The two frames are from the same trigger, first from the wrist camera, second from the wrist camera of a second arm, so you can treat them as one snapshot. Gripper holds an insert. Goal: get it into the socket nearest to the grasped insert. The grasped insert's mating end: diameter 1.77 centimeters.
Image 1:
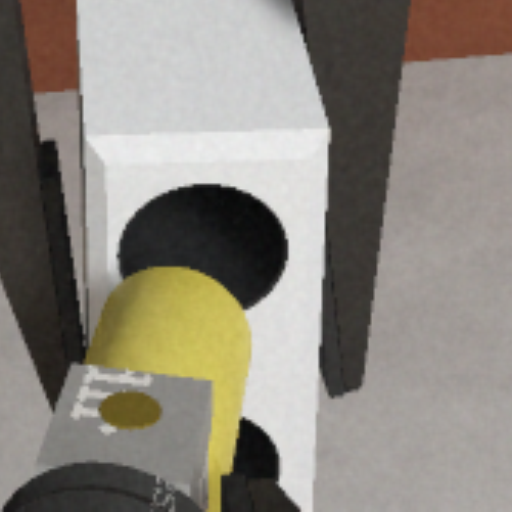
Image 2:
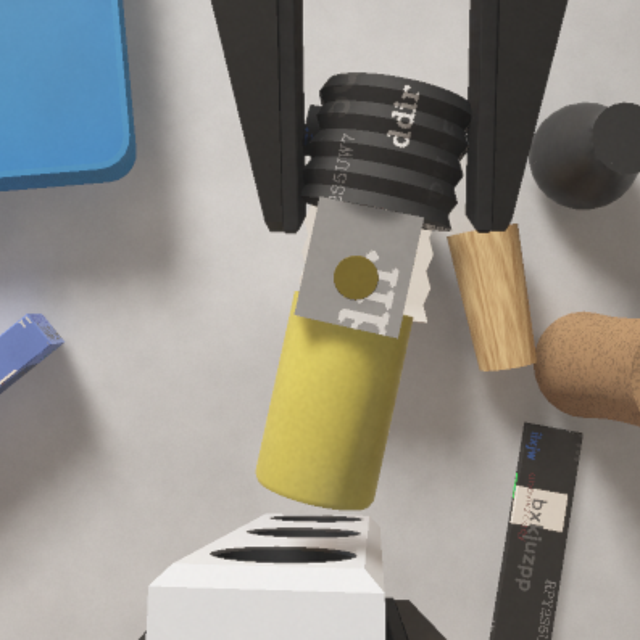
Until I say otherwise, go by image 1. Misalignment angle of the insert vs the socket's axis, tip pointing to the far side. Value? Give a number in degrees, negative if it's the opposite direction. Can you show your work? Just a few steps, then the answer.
Tip at (176, 332)
20 mm back along its center line: (149, 436)
If it were straight, that would be at (192, 468)
The difference has a component of 30.4 px to the near side
At about 7.28 px/mm, that's 30.4 / 7.28 = 4.2 mm
Its tail end leans asin(4.2 / 20) = 12° that way, so its tip points to the far side
So: 12

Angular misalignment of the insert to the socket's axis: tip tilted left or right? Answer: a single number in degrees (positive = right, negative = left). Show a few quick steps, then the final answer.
Tip at (176, 332)
20 mm back along its center line: (149, 436)
If it were straight, that would be at (192, 468)
The difference has a component of 38.9 px left
At about 9.6 px/mm, that's 38.9 / 9.6 = 4.1 mm
Its tail end leans asin(4.1 / 20) = 12° that way, so its tip points right
So: 12

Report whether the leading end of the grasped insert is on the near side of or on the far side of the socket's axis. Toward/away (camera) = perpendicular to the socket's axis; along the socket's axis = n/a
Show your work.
Image 1: tip at (176, 332), socket at (202, 254)
Image 2: tip at (313, 490), socket at (283, 554)
Let g be the gap along the axis, d the offset away from image 1's camera, and s the offset to the right in image 1
s ≈ -4.3 mm
In image 1 it looks 8.2 mm out along the axis: 0.64 g + 0.77 d + 0.01 s = 8.2
In image 2 it looks 8.8 mm out along the axis: 0.99 g + 0.11 d = 8.8
Solving: g = 8.5 mm, d = 3.7 mm
So: Far side

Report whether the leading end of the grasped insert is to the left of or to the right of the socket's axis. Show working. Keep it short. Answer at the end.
Tip at (176, 332), socket at (202, 254)
Gap along the axis ≈ 8.5 mm
Pushed straight in, it lands at (170, 283)
Its miss has a component of 36.1 px left
Scale that way ≈ 8.33 px/mm
Offset = 36.1 / 8.33 = 4.3 mm
So: Left
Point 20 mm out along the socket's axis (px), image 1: (221, 376)
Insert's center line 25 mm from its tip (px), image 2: (349, 322)
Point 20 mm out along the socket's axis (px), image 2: (284, 408)
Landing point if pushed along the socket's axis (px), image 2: (313, 551)

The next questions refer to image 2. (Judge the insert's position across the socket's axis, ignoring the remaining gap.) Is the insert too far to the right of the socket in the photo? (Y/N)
Y

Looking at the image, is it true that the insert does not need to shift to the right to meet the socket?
Yes

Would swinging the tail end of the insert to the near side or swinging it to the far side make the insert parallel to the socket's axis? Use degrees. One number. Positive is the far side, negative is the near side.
12

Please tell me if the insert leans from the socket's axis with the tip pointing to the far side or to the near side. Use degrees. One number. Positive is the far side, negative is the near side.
12
